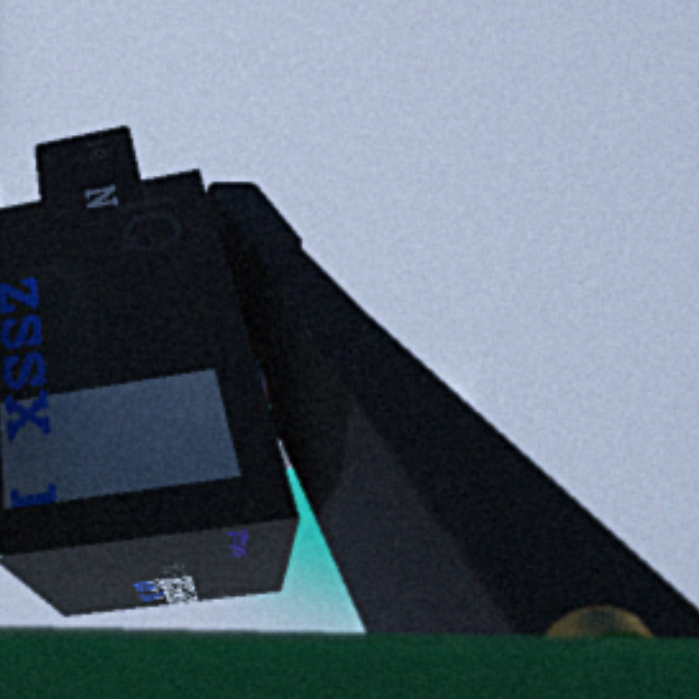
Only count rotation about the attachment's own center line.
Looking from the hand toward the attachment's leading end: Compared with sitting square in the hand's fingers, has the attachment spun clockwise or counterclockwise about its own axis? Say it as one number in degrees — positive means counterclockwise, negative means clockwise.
13
